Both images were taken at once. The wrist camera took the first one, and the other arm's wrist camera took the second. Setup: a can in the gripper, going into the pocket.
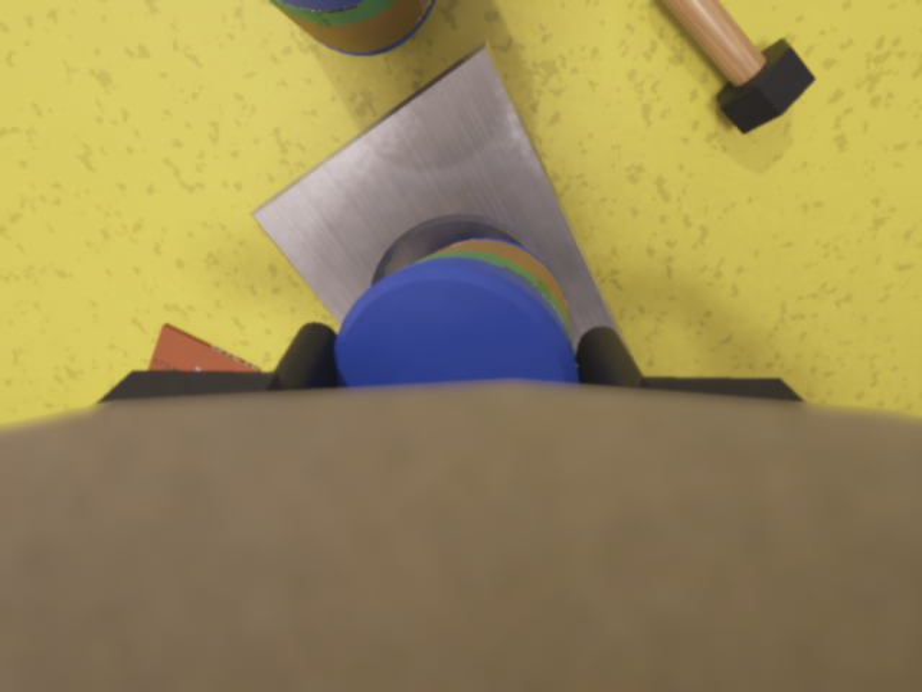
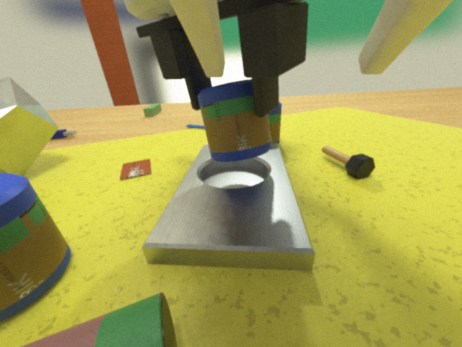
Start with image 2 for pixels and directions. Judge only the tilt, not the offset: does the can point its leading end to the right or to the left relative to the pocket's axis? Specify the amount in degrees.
7.5° right
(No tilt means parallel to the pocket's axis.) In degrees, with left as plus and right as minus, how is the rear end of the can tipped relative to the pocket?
+7.5°
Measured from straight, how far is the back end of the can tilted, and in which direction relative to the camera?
11.0°, away from the camera
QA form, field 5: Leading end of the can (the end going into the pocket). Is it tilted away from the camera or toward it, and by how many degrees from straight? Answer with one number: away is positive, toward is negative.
-11.0°
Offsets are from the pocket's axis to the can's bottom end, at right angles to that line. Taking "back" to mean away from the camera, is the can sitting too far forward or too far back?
too far forward
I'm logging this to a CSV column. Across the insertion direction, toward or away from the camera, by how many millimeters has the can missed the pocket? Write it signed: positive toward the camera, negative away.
2.2
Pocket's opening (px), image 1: (461, 310)
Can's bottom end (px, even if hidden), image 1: (485, 319)
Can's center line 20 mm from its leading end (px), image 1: (471, 346)
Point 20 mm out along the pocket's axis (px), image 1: (462, 338)
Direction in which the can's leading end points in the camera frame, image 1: [0.21, -0.35, 0.92]
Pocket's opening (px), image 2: (233, 168)
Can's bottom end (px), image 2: (241, 153)
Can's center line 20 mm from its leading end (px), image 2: (236, 124)
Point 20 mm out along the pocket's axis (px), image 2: (232, 141)
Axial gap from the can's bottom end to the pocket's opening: 11.9 mm
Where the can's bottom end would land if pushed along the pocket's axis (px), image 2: (242, 169)
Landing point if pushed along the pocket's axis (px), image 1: (482, 304)
